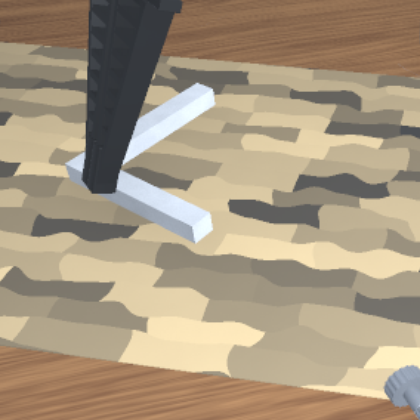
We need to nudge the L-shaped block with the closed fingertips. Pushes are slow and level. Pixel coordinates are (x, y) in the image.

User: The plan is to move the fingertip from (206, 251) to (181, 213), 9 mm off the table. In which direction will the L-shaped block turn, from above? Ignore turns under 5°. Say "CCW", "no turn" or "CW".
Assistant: no turn
